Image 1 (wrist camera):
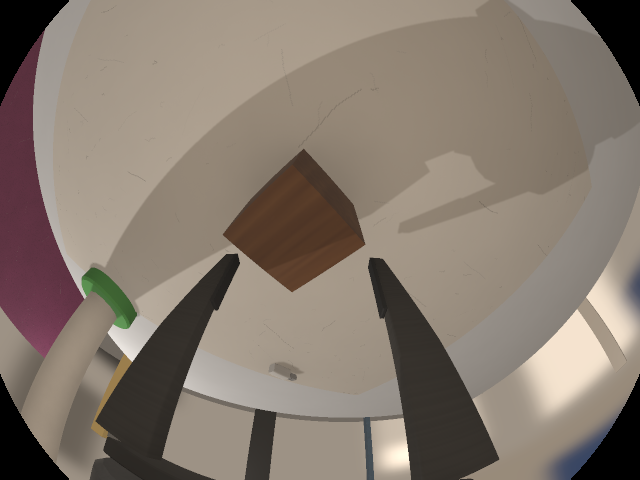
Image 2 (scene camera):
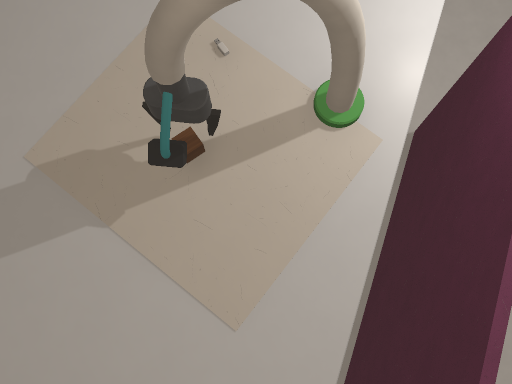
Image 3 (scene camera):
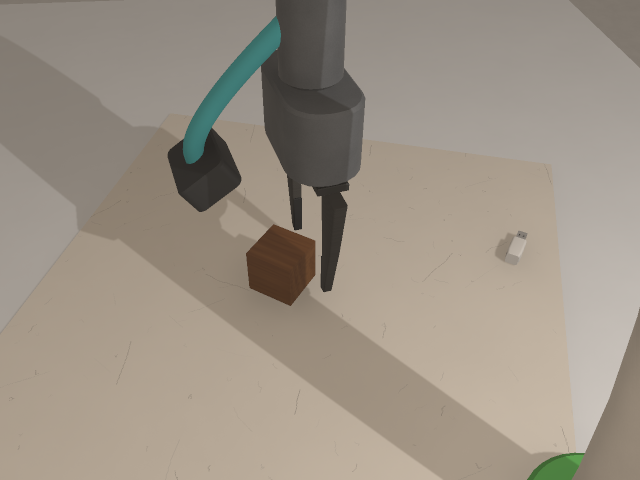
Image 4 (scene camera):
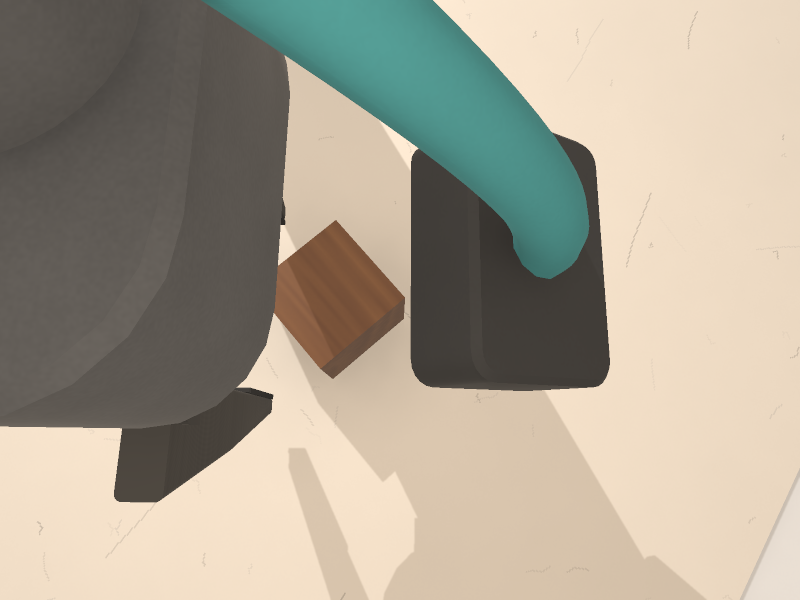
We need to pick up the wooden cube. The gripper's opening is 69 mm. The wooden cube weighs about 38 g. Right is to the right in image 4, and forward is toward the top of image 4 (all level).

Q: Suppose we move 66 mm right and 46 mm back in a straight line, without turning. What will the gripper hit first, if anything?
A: The wooden cube
